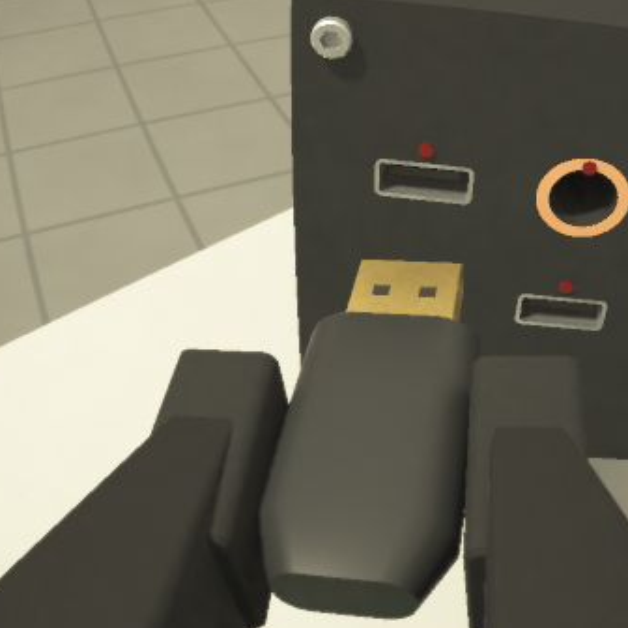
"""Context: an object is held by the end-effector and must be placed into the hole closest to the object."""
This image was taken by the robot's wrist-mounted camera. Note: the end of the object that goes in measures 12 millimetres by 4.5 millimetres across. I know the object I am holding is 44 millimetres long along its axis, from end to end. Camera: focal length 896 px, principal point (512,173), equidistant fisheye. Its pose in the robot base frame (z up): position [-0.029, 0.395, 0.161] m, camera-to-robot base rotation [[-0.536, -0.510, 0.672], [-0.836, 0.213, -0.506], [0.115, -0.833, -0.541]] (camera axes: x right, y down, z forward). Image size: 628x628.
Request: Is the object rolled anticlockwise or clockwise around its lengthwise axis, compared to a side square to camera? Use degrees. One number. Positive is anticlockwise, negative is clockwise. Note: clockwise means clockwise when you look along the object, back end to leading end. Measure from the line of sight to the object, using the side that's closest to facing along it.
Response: 14
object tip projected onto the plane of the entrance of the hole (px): (428,182)
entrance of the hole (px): (423,181)
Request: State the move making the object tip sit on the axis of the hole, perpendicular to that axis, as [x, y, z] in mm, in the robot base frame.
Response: [0.4, 0.6, 0.0]
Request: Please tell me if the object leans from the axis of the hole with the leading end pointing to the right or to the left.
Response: right
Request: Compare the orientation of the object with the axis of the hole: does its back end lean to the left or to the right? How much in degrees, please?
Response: left, 2°
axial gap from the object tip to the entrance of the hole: 20.0 mm
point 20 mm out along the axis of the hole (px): (407,274)
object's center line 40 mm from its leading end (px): (350,559)
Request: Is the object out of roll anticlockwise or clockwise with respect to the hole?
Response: anticlockwise
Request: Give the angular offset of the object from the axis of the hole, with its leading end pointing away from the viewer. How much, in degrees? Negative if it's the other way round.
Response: 0
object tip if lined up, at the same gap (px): (407,274)
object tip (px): (412,275)
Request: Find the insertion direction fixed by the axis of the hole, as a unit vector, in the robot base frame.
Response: [0.83, -0.56, 0.00]
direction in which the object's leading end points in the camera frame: [0.05, -0.53, 0.85]
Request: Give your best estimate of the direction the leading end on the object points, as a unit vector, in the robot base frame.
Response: [0.81, -0.59, -0.01]
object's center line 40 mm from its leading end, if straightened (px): (367,564)
